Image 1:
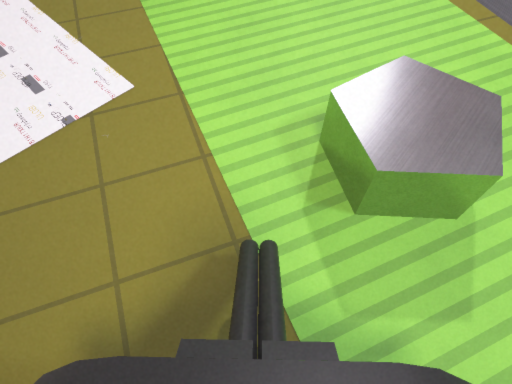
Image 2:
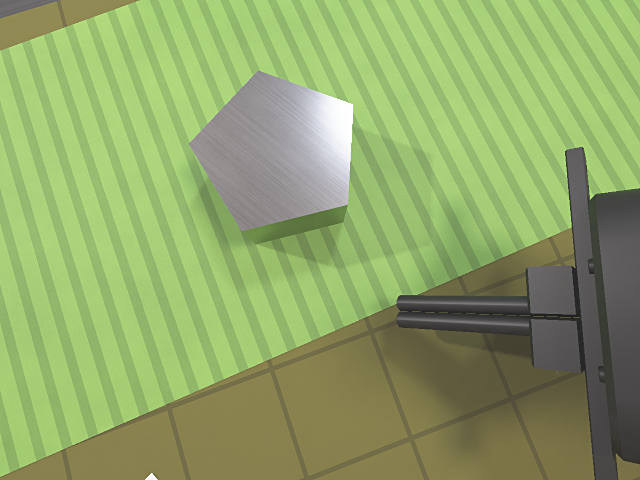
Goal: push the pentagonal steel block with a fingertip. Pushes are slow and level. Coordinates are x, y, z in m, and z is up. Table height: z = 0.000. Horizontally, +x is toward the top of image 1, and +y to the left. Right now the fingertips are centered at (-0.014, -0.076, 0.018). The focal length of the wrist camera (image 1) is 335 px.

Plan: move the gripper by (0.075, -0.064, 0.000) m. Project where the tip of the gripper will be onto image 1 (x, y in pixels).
(377, 120)

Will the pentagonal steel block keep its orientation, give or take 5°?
No
